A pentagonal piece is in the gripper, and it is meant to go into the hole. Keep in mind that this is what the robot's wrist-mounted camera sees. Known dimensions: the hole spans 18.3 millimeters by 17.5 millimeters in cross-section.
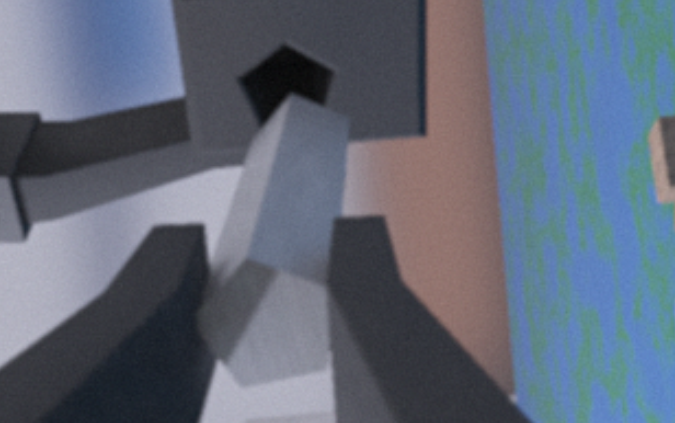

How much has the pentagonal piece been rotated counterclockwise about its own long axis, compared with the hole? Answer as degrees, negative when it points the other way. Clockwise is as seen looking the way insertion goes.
11
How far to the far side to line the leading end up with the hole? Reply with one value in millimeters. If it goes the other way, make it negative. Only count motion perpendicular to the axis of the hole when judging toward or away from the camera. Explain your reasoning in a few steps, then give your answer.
Leading end at [305, 143], hole at [289, 89]
Gap along the axis ≈ 17.9 mm
Pushed straight in, it lands at [300, 95]
Its miss has a component of 6.3 px to the far side
Scale that way ≈ 4.56 px/mm
Offset = 6.3 / 4.56 = 1.4 mm
Final answer: -1.4
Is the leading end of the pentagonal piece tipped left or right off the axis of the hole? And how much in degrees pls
Right, 6°
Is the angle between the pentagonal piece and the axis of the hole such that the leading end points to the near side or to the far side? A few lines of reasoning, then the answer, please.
Leading end at [305, 143]
50 mm back along its center line: [282, 255]
If it were straight, that would be at [325, 325]
The difference has a component of 66.3 px to the near side
At about 5.42 px/mm, that's 66.3 / 5.42 = 12.2 mm
Its rear end leans asin(12.2 / 50) = 14° that way, so its leading end points to the far side
Final answer: Far side
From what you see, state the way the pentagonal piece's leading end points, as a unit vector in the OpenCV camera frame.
[-0.02, -0.39, 0.92]
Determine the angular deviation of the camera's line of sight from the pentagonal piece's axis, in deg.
19°
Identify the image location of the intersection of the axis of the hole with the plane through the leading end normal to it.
[294, 138]
